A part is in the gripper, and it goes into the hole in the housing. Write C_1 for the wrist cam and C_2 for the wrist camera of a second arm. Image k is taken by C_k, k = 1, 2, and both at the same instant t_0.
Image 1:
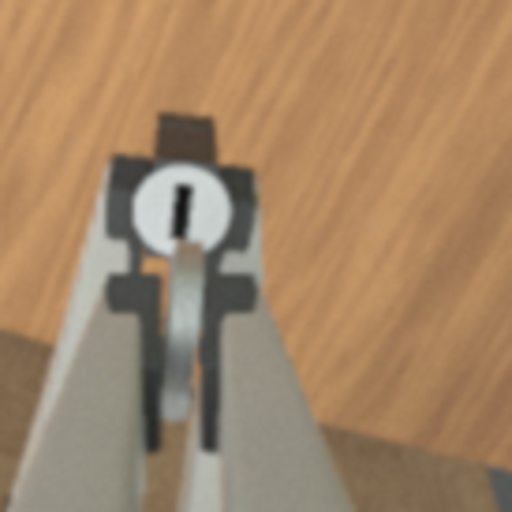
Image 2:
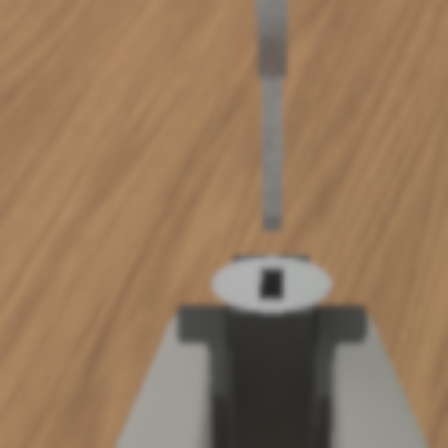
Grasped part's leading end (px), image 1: x=179, y=261
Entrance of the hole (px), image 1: x=181, y=211
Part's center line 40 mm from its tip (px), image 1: x=180, y=361
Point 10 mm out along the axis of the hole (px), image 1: x=181, y=234
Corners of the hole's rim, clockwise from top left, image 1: x=174, y=182, x=194, y=184, x=188, y=240, x=168, y=238
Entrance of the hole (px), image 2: x=271, y=283
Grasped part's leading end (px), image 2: x=272, y=228
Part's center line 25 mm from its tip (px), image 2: x=272, y=13
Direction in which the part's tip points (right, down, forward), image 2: [0.00, 0.99, 0.15]
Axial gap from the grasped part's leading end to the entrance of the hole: 9.3 mm
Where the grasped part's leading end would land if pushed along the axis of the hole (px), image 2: x=272, y=300
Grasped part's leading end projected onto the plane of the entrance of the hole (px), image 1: x=179, y=239
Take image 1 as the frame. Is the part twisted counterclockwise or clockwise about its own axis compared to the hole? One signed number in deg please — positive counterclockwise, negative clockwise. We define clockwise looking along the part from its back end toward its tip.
-0.3
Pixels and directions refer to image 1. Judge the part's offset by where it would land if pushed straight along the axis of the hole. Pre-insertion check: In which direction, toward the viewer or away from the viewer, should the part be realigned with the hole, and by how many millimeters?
Toward the viewer, 4.3 mm
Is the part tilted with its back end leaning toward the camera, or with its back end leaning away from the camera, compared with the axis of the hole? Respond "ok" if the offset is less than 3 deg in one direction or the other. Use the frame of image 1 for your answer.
Toward
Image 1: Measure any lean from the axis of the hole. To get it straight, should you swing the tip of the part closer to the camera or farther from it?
closer
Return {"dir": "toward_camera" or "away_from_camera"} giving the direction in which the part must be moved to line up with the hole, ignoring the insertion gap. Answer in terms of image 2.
{"dir": "away_from_camera"}
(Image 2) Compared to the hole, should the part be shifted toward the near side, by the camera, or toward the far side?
Toward the far side, 4.3 mm.
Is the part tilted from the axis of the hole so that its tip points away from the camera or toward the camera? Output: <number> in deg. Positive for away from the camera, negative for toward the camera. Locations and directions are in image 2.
-3.8
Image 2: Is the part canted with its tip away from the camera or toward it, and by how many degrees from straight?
Tip toward the camera, 3.8°
